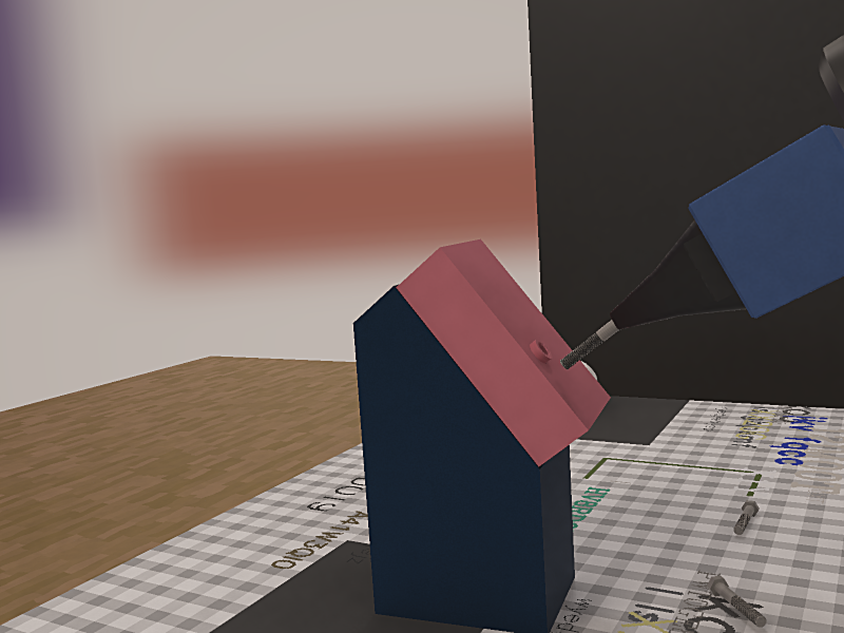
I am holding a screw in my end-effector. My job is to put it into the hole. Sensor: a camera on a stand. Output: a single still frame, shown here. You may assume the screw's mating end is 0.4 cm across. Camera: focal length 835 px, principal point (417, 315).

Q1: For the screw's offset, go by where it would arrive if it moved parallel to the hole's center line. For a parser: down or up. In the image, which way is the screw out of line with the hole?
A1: down
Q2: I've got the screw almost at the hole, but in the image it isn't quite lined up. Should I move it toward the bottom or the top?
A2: top
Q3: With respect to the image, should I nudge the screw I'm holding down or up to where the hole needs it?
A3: up
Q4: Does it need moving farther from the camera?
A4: Yes.
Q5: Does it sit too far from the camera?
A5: No.
